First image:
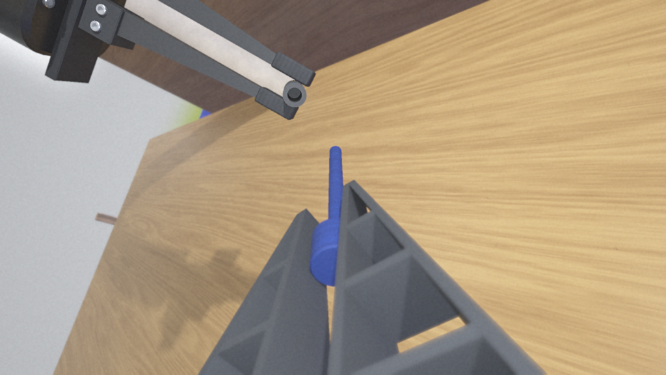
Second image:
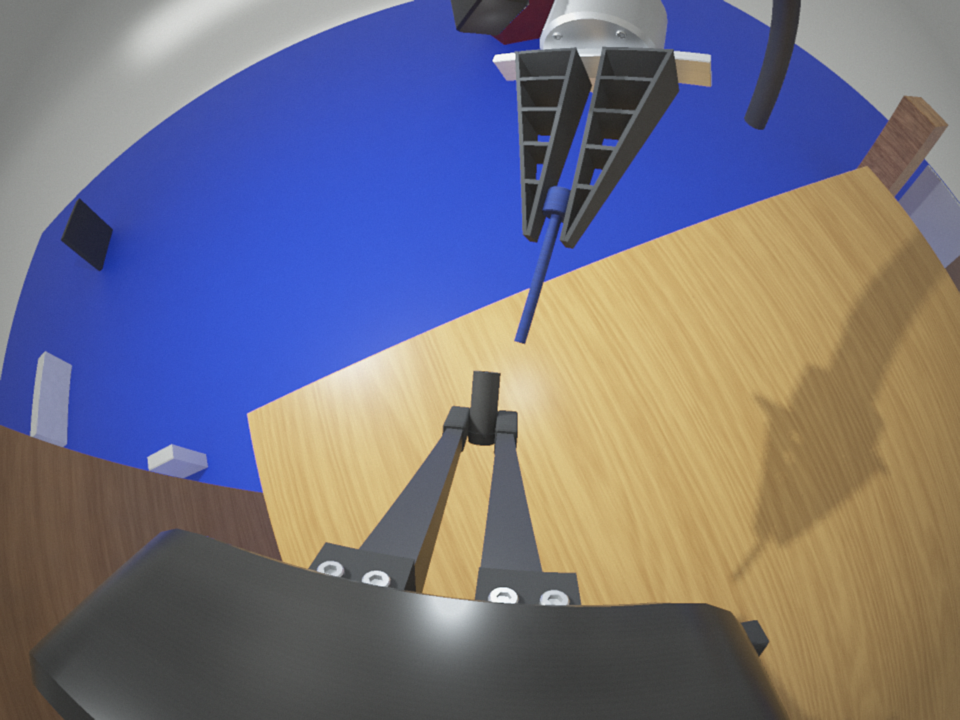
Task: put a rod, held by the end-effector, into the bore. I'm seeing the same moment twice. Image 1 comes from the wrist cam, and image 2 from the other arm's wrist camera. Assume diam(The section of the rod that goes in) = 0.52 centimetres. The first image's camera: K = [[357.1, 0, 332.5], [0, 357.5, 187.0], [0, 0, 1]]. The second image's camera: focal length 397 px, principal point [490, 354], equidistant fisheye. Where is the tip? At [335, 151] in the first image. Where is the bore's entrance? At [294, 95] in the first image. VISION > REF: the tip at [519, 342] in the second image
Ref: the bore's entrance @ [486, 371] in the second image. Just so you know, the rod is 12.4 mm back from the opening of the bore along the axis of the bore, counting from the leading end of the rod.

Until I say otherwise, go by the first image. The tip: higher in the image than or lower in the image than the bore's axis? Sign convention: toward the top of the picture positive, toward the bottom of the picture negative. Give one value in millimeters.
-23

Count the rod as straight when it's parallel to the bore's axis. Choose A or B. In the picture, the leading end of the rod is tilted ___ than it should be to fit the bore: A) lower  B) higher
B

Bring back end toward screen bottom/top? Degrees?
Toward screen top, 10.6°

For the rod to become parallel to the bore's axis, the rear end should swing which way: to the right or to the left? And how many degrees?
6.3° right

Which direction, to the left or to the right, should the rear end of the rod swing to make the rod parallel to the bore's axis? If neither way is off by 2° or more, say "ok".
Right

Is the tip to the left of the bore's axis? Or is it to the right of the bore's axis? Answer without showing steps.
Right

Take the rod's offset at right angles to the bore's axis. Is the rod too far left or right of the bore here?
right
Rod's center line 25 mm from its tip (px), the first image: [335, 179]
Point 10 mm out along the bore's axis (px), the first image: [294, 97]
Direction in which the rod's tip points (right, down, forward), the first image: [0.00, -0.49, 0.87]
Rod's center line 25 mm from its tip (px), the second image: [535, 288]
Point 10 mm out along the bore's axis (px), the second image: [489, 344]
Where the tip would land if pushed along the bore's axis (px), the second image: [517, 371]
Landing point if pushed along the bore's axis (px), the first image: [332, 145]
